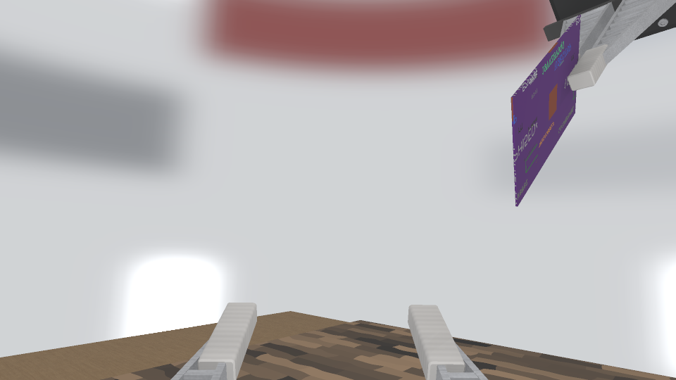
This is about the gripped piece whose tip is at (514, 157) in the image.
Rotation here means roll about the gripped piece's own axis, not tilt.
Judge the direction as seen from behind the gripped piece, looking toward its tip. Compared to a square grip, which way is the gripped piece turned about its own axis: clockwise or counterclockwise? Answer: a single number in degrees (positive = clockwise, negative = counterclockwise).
-20
